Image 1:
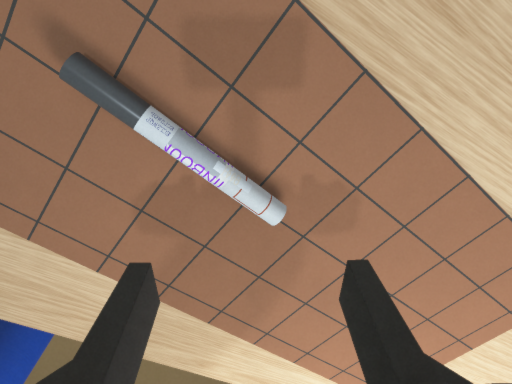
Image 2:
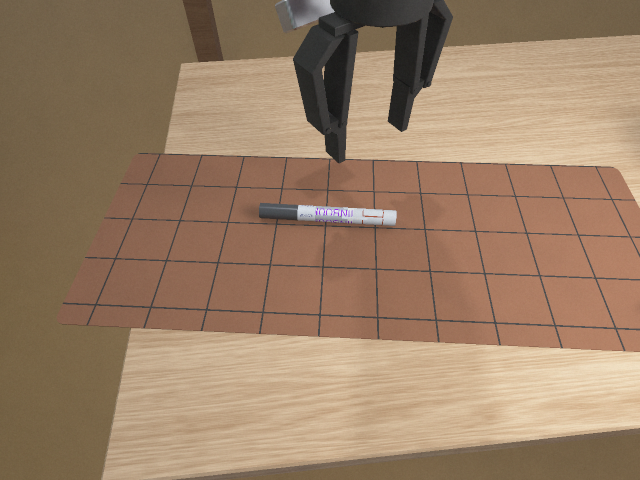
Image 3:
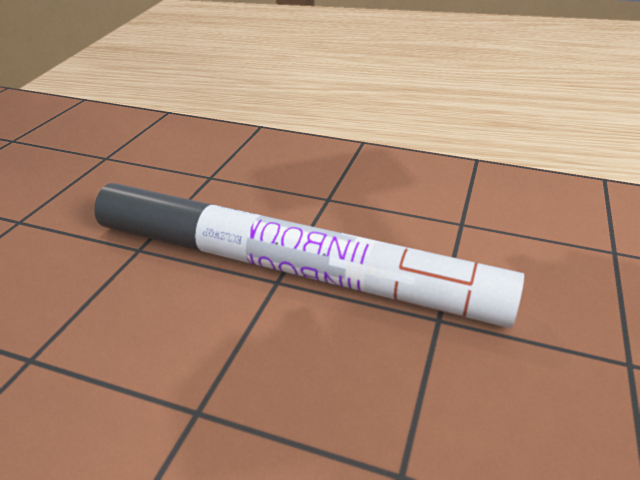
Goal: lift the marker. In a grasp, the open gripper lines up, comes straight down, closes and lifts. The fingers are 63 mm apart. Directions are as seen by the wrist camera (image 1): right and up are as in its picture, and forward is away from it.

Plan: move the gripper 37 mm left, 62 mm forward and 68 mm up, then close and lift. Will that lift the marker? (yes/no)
no

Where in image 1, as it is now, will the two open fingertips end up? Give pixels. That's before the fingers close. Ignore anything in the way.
(127, 124) and (242, 124)

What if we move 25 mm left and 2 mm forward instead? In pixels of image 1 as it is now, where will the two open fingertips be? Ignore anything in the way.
(85, 282) and (269, 279)

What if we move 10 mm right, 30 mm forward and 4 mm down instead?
(202, 271) and (344, 270)
